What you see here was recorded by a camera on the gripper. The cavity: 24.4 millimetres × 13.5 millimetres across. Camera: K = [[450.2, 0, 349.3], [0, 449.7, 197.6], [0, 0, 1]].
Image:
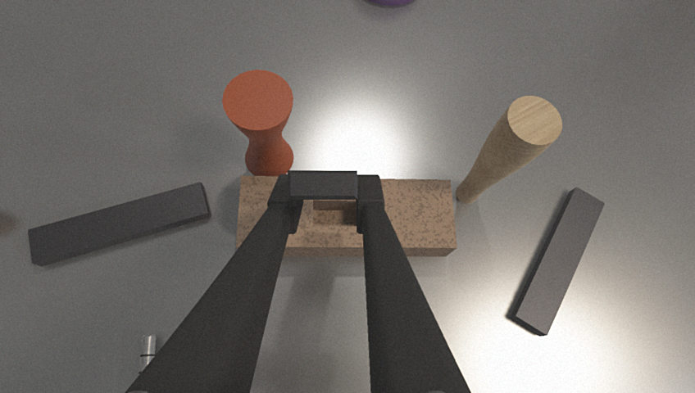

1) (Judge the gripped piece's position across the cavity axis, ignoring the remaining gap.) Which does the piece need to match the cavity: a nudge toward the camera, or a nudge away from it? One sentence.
It needs a nudge toward the camera.

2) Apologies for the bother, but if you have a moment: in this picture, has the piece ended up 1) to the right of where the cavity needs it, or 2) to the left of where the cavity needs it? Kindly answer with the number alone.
2

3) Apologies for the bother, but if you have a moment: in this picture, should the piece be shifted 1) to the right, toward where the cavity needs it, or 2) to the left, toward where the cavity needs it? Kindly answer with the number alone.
1

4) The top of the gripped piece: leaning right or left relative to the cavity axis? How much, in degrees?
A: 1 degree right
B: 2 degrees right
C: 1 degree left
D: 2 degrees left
D

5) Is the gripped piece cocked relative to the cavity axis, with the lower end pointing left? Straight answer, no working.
no

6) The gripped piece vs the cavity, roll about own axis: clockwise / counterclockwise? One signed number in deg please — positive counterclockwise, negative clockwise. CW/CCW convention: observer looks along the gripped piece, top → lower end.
0

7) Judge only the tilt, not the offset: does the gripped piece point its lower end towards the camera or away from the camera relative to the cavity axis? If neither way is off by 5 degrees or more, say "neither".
away
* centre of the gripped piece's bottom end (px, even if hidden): (334, 191)
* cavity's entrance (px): (336, 212)
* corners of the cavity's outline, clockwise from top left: (313, 199), (360, 200), (360, 225), (312, 225)
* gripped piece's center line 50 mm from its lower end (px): (329, 188)
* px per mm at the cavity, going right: 1.9
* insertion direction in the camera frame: [-0.08, 0.34, 0.94]
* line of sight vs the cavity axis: 18 degrees
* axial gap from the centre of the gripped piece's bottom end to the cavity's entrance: 27 mm
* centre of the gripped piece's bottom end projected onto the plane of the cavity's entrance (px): (331, 210)
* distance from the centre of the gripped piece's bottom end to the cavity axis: 3 mm
